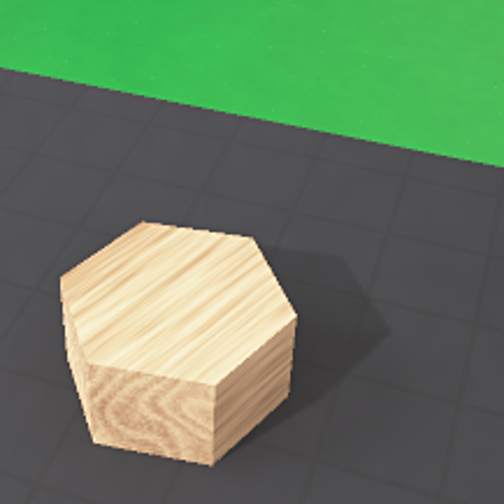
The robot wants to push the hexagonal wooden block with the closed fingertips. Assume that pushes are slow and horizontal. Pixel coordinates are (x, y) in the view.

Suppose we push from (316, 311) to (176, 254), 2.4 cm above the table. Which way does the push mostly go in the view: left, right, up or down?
left

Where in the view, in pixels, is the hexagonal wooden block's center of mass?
(175, 337)

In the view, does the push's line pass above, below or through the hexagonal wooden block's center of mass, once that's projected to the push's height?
Above it

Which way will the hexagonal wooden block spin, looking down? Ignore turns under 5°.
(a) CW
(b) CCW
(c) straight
b
